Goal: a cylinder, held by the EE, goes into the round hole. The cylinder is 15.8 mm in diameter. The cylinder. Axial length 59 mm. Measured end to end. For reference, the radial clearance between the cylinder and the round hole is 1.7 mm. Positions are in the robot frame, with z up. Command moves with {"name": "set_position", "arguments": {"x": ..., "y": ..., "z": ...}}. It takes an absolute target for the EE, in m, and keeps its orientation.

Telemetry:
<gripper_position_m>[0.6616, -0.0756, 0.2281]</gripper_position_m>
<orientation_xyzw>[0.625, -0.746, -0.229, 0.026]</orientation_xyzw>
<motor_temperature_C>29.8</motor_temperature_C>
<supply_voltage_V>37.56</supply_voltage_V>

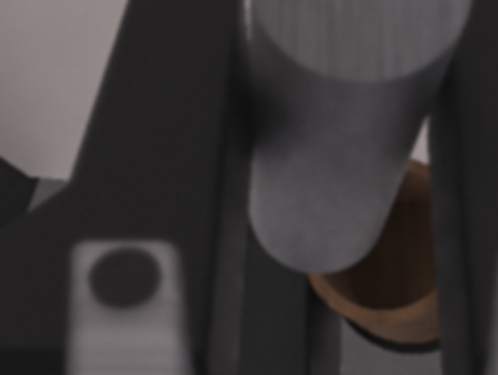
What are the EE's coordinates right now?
[0.6616, -0.0756, 0.2281]
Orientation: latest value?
[0.625, -0.746, -0.229, 0.026]
